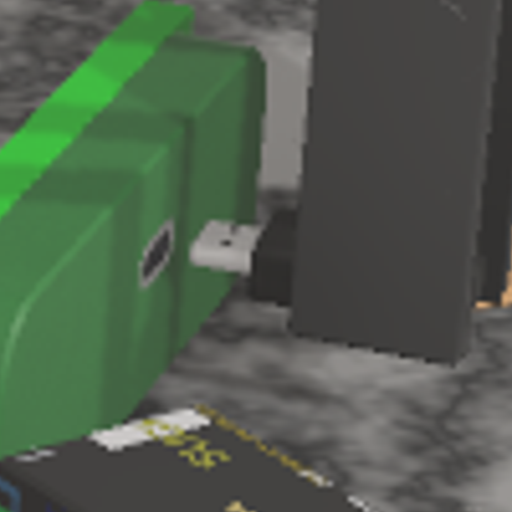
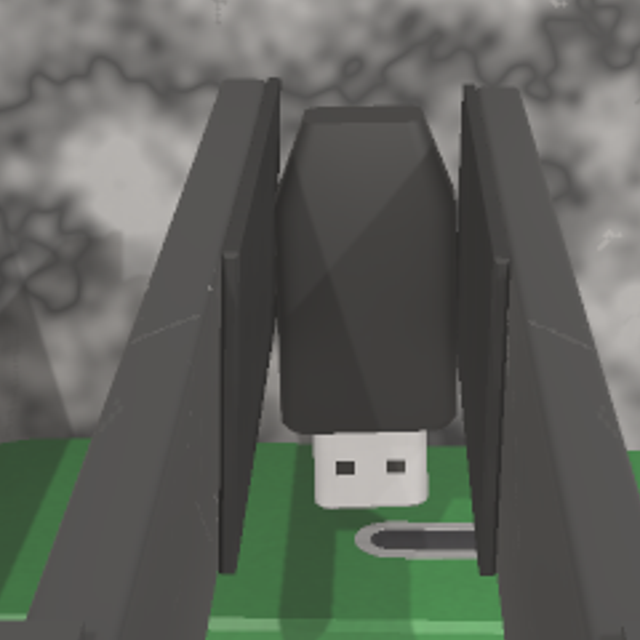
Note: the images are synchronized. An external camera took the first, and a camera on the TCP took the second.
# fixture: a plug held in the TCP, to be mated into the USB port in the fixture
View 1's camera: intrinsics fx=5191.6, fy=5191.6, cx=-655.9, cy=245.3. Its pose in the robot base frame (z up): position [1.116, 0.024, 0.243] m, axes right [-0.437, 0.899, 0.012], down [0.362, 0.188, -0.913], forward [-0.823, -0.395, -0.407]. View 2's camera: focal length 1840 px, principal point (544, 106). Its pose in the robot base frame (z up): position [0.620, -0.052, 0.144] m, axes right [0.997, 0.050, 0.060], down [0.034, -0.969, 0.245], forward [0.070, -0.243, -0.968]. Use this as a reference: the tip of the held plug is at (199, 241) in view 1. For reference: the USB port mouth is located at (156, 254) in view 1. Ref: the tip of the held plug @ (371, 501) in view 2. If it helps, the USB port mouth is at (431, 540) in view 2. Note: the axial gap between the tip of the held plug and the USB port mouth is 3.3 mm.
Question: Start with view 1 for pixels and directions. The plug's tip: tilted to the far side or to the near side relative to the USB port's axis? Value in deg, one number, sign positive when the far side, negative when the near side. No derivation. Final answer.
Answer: -2

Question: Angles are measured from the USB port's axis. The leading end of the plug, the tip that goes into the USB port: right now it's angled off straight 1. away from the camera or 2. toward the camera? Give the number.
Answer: 2

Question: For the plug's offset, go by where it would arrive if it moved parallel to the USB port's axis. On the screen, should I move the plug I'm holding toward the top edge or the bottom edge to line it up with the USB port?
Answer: bottom

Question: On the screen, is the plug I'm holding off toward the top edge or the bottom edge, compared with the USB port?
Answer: top

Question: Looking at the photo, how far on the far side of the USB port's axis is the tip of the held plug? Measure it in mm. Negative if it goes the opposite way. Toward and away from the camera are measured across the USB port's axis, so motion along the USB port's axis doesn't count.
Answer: 4
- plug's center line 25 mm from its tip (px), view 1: (431, 281)
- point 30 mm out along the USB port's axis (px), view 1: (432, 308)
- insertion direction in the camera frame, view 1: [-0.90, -0.19, 0.40]
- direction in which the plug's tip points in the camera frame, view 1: [-0.92, -0.17, 0.36]
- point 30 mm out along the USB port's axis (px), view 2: (446, 155)
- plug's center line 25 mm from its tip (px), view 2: (364, 178)
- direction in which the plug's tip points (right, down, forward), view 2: [0.00, 0.97, 0.25]
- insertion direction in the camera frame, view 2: [-0.05, 0.97, 0.24]
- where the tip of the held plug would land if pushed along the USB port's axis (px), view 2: (370, 541)
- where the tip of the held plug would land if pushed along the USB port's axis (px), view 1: (169, 236)

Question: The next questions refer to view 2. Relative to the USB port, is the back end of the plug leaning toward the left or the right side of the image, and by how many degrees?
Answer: Toward the left side, 3 degrees
